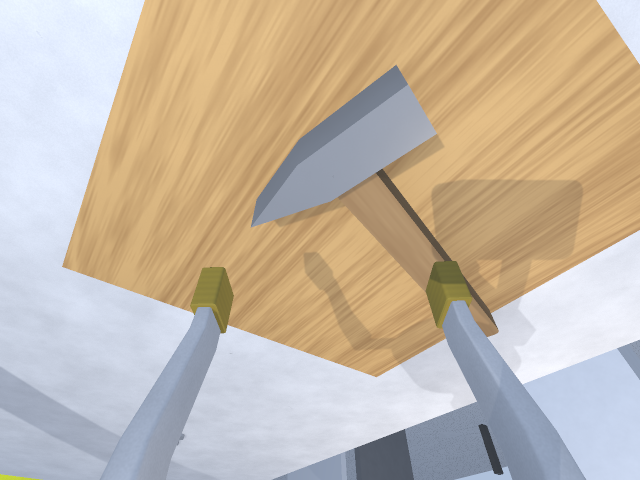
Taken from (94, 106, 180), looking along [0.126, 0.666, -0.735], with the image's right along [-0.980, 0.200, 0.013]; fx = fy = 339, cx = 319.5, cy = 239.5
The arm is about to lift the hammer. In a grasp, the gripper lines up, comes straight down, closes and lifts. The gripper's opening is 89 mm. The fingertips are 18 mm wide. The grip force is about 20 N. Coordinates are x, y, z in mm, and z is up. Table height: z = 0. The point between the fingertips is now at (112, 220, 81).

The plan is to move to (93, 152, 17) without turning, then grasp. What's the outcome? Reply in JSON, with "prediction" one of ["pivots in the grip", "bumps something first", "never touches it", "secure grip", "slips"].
{"prediction": "slips"}
